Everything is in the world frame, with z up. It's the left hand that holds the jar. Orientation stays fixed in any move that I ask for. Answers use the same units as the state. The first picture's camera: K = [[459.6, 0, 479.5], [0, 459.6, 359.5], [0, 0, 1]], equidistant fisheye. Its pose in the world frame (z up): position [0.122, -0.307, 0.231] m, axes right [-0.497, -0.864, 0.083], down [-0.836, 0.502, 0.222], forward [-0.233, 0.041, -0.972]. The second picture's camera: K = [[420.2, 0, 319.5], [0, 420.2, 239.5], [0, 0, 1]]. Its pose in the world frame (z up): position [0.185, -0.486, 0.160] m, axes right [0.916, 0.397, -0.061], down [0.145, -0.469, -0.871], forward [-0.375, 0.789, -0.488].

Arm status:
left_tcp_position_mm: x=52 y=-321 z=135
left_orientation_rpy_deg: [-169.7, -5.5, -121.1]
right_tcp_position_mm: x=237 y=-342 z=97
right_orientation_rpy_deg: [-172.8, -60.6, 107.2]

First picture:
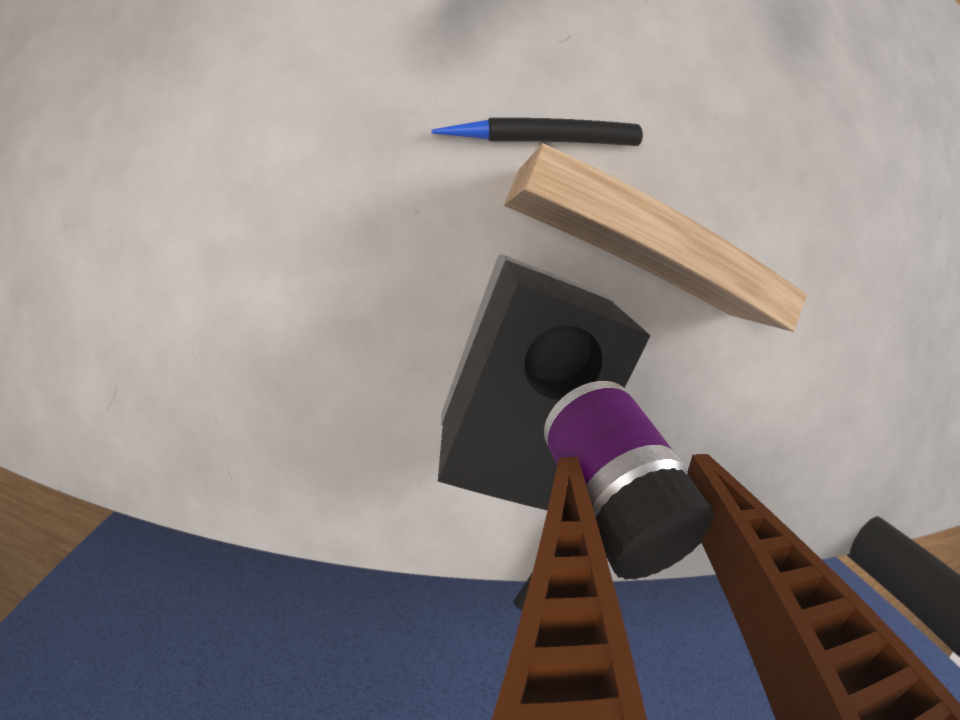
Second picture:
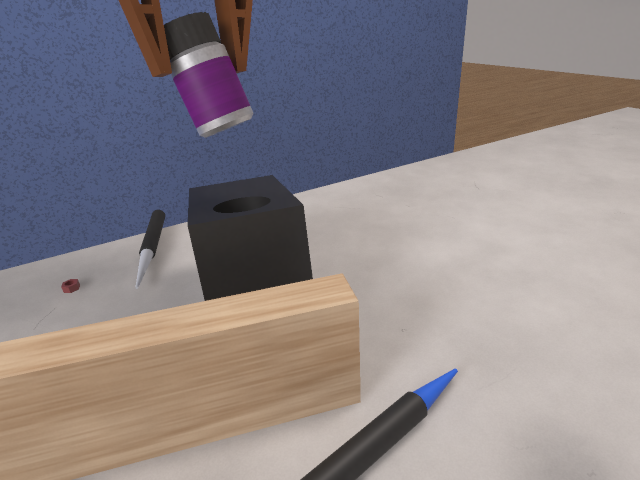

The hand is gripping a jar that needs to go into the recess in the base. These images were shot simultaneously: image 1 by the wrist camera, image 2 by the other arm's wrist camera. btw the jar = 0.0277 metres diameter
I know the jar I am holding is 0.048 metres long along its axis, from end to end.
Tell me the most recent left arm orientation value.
[-169.7, -5.5, -121.1]
